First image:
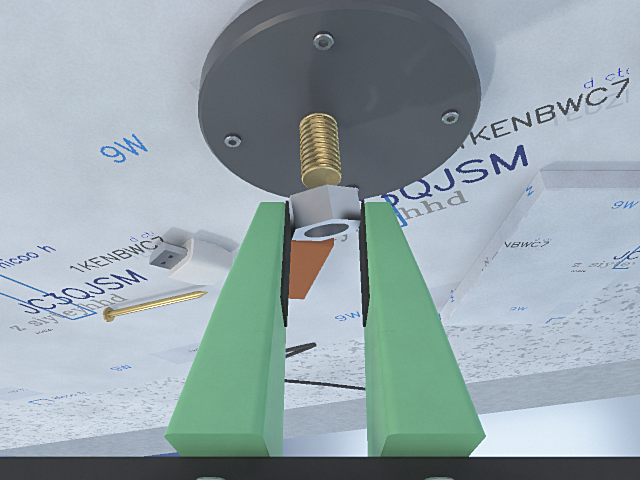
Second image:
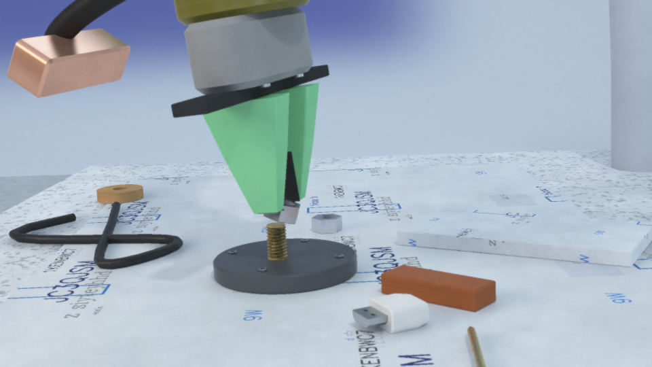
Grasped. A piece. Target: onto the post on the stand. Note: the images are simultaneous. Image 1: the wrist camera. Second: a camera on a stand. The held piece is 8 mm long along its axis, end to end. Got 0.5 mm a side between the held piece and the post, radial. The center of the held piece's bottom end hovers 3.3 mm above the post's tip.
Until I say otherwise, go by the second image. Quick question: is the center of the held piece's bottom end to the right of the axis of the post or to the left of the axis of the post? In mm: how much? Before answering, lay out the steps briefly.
Leading end at (280, 218), post at (275, 224)
Gap along the axis ≈ 3.3 mm
Pushed straight on, it lands at (280, 224)
Its miss has a component of 4.5 px to the right
Scale that way ≈ 2.03 px/mm
Offset = 4.5 / 2.03 = 2.2 mm
Answer: Right, 2.2 mm
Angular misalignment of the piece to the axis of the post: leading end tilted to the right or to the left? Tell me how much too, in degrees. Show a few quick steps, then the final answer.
Leading end at (280, 218)
10 mm back along its center line: (284, 199)
If it were straight, that would be at (278, 198)
The difference has a component of 5.9 px to the right
At about 2.04 px/mm, that's 5.9 / 2.04 = 2.9 mm
Its rear end leans asin(2.9 / 10) = 17° that way, so its leading end points to the left
Answer: Left, 17°
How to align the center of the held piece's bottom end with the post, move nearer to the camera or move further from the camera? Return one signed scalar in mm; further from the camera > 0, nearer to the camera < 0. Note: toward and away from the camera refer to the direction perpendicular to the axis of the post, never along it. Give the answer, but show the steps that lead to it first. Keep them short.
The second image: leading end at (280, 218), post at (275, 224)
The first image: leading end at (320, 197), post at (321, 179)
Let g be the gap along the axis, d the offset away from the second image's camera, and s the offset to the right in the second image
s ≈ 2.2 mm
In the second image it looks 2.8 mm out along the axis: 0.97 g + 0.23 d = 2.8
In the first image it looks -0.5 mm across the axis (right is positive): 0.89 d + 0.46 s = -0.5
Solving: g = 3.3 mm, d = -1.7 mm
Answer: 1.7
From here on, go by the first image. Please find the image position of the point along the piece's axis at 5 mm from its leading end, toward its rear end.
(324, 216)
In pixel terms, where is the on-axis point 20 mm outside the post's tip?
(326, 252)
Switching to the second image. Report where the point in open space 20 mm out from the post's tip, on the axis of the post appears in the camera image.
(273, 184)
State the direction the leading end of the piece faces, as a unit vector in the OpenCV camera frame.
[-0.25, 0.95, 0.18]
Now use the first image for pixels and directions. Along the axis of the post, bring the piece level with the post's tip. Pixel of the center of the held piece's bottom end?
(319, 186)
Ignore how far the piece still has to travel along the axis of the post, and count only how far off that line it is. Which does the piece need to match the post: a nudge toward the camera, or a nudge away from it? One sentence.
It needs a nudge toward the camera.
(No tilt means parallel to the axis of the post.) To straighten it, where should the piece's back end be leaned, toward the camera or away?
It should be leaned toward the camera.
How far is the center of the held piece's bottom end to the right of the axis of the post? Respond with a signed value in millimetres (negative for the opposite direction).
-0.5
